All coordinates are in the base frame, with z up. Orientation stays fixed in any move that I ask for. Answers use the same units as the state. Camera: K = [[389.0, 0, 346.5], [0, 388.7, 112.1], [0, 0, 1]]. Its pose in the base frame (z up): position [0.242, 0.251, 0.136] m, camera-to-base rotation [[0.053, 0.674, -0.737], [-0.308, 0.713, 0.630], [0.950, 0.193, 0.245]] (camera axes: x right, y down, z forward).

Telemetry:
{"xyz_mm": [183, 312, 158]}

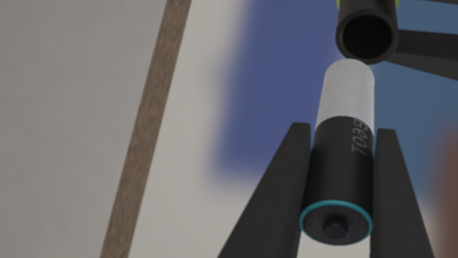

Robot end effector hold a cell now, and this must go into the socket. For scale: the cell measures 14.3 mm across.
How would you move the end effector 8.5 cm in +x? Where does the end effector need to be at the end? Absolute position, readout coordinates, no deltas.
[268, 312, 158]
